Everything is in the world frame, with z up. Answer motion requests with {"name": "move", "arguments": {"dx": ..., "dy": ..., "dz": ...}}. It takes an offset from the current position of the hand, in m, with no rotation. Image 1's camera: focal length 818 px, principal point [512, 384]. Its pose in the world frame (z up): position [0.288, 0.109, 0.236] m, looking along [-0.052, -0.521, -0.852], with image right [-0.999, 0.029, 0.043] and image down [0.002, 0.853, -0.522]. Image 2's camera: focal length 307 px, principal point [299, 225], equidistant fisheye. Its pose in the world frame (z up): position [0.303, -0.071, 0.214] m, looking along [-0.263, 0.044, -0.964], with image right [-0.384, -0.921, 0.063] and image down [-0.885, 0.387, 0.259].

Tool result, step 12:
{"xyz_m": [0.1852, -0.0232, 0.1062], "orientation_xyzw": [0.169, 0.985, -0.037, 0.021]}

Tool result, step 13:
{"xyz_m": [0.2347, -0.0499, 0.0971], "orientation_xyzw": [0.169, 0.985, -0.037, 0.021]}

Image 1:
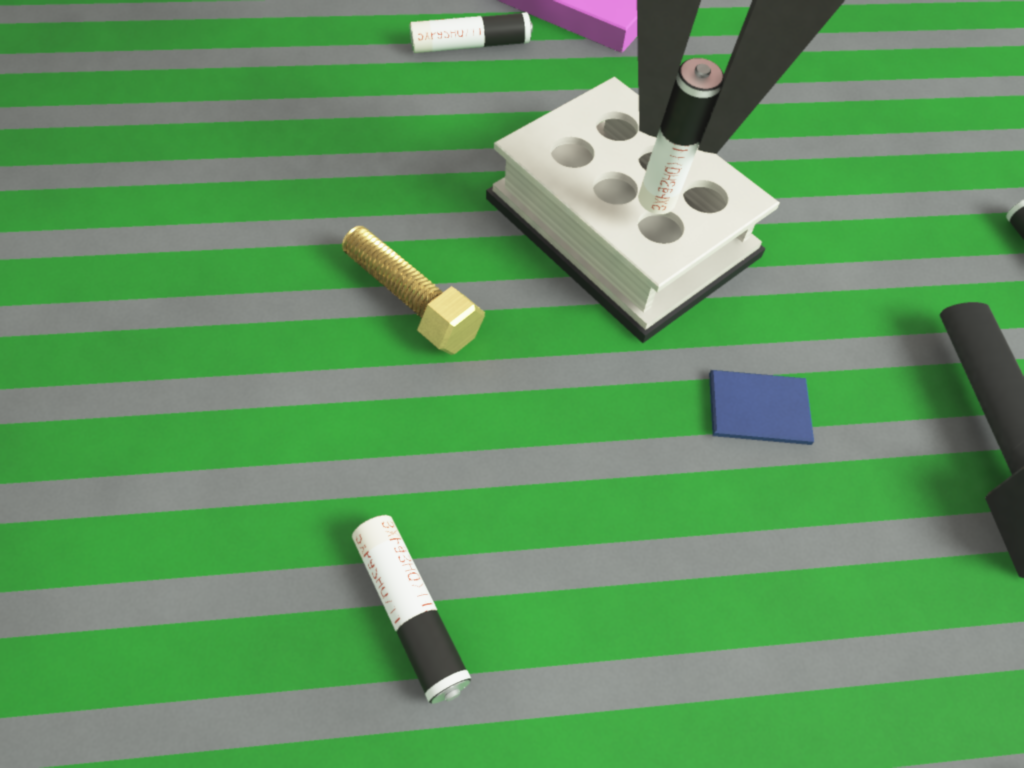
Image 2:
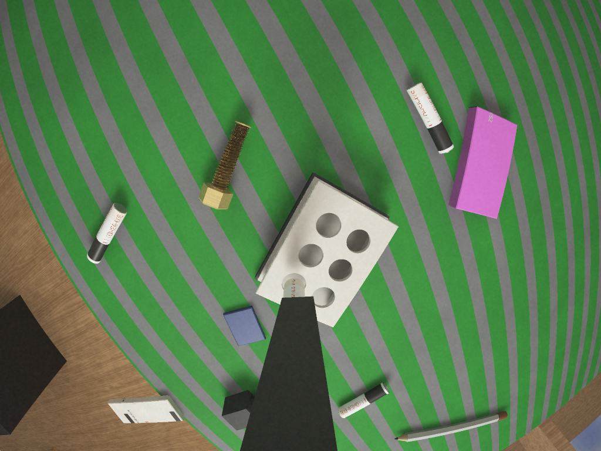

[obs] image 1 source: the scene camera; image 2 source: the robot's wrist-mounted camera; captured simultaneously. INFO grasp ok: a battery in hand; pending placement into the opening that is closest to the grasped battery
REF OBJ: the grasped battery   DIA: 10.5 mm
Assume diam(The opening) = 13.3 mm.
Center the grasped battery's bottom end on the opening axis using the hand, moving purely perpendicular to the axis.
{"name": "move", "arguments": {"dx": -0.0029, "dy": 0.0010, "dz": 0.0000}}
